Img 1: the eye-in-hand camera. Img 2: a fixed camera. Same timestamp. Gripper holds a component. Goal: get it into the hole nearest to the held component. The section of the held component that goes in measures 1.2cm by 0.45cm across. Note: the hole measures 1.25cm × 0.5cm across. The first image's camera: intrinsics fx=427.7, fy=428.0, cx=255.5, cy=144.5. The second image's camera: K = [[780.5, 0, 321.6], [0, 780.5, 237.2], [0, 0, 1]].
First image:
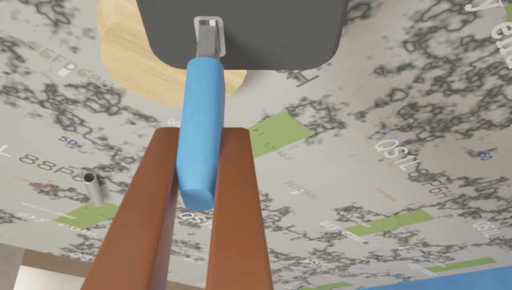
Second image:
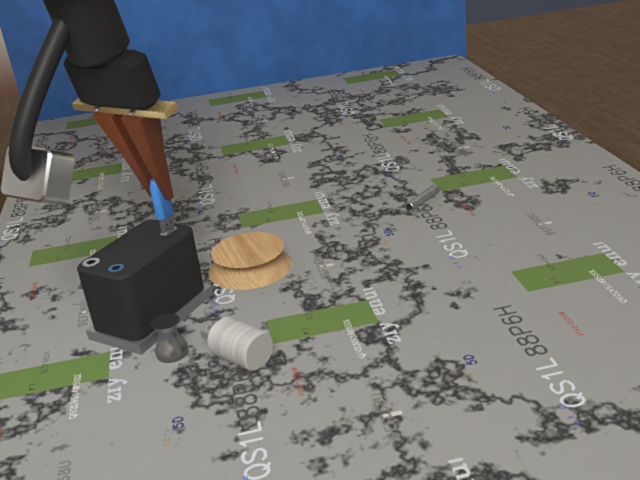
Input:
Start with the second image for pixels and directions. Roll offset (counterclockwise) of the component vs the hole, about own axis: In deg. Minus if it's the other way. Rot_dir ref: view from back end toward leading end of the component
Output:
0
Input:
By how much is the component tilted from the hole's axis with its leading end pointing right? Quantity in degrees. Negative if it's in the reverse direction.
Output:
0
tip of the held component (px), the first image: [210, 41]
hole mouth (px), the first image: [210, 37]
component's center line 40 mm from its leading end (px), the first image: [199, 178]
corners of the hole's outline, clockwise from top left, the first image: [198, 19], [217, 19], [221, 53], [203, 53]
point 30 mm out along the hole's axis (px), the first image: [202, 133]
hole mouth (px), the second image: [168, 230]
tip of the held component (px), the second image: [168, 229]
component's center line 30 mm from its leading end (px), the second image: [161, 195]
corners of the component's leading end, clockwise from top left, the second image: [161, 232], [170, 225], [175, 226], [165, 233]
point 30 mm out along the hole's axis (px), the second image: [161, 197]
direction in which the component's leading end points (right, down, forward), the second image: [0.10, 0.88, 0.46]
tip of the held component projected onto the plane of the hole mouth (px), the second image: [168, 230]
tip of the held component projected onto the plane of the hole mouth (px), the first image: [210, 37]
